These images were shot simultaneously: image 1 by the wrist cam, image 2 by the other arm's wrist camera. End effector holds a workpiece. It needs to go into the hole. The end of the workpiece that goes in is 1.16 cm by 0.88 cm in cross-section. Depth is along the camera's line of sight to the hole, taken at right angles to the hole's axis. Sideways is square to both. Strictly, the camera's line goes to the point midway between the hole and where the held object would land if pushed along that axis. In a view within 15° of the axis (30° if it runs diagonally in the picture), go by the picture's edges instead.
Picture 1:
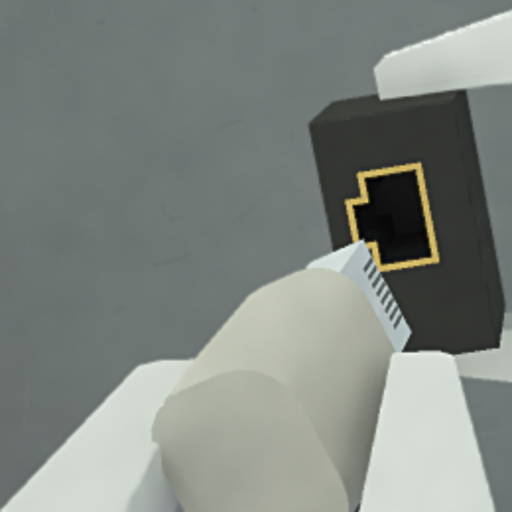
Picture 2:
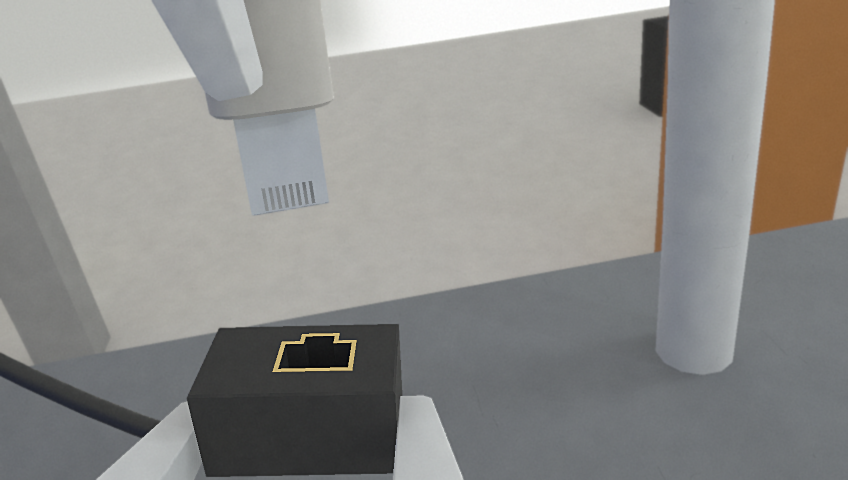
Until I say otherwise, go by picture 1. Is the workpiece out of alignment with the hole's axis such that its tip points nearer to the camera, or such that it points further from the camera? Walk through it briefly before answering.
Tip at (361, 296)
30 mm back along its center line: (276, 430)
If it were straight, that would be at (307, 404)
The difference has a component of 38.2 px further from the camera
At about 11.02 px/mm, that's 38.2 / 11.02 = 3.5 mm
Its back end leans asin(3.5 / 30) = 7° that way, so its tip points nearer to the camera
Final answer: Nearer
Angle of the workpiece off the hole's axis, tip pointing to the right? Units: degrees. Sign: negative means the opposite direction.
+3
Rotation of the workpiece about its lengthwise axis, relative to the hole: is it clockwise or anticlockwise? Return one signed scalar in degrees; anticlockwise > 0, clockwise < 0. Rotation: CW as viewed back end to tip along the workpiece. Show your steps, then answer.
Across its tip, its midline runs from (337, 250) to (385, 342)
Matched to the hole, that would run from (350, 246) to (371, 346)
So it's rolled about 16° anticlockwise
Final answer: +16
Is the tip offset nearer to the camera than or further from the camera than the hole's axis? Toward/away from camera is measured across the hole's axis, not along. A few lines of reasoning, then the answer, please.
Picture 1: tip at (361, 296), hole at (398, 217)
Picture 2: tip at (289, 203), hole at (315, 355)
Let g be the gap along the axis, d the offset away from picture 1's camera, and s the offset to the right in picture 1
s ≈ 0.3 mm
In picture 1 it looks 9.4 mm out along the axis: 0.28 g + 0.96 d = 9.4
In picture 2 it looks 23.7 mm out along the axis: 0.8 g + 0.46 d - 0.39 s = 23.7
Solving: g = 29.0 mm, d = 1.3 mm
Final answer: Further
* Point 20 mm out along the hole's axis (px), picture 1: (376, 260)
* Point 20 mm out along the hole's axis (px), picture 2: (303, 255)
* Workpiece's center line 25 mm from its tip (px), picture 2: (260, 36)
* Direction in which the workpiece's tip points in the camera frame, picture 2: [0.09, 0.92, 0.37]
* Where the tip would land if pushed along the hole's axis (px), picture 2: (308, 353)
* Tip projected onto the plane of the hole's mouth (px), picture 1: (395, 228)
